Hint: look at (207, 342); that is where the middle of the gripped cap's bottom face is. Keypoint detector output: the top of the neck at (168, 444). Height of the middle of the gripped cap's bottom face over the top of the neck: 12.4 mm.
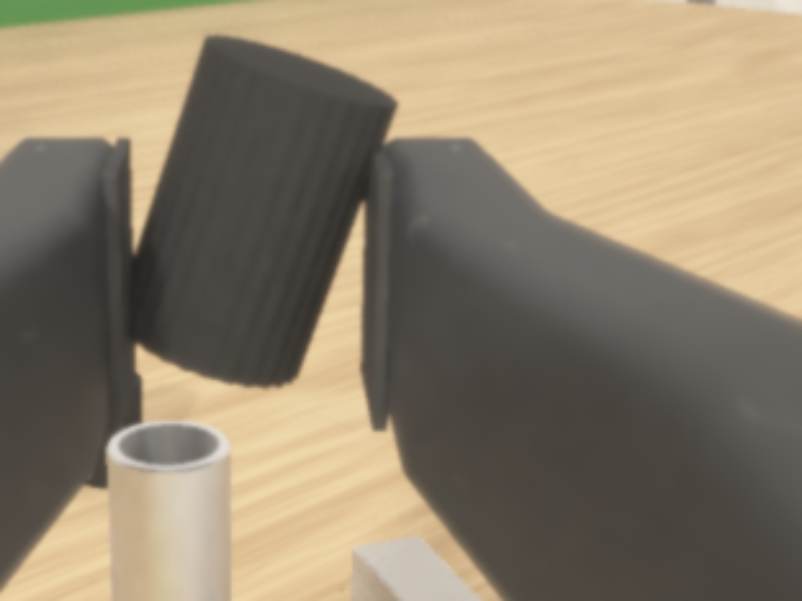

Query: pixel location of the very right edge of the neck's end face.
(230, 443)
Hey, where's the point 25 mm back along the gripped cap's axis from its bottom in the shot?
(293, 93)
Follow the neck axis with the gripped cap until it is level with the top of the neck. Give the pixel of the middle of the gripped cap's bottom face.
(208, 463)
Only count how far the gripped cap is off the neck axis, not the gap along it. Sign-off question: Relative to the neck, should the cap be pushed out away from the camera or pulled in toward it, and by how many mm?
Out away from the camera, 4.7 mm
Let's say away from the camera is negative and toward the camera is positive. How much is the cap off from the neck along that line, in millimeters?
+4.7 mm
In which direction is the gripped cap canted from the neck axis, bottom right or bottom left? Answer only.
left
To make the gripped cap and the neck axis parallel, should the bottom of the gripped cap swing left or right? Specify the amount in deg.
right, 18.4 degrees
